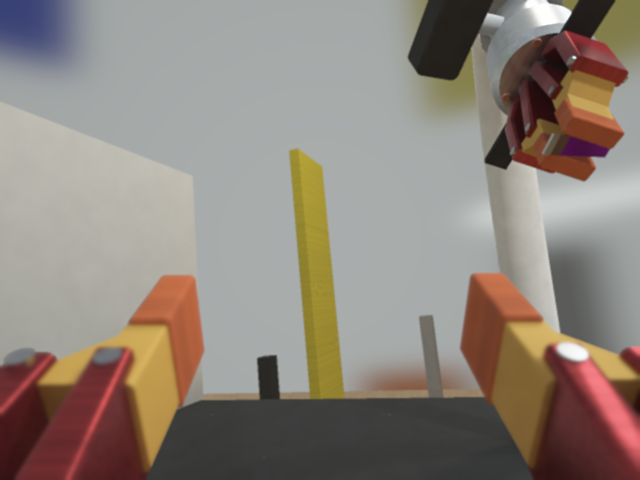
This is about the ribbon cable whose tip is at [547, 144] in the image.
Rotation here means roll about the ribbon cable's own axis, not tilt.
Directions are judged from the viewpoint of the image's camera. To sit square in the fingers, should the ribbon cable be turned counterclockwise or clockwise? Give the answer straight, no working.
clockwise
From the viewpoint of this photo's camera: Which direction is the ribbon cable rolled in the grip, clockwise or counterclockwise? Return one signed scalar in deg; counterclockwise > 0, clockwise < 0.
9
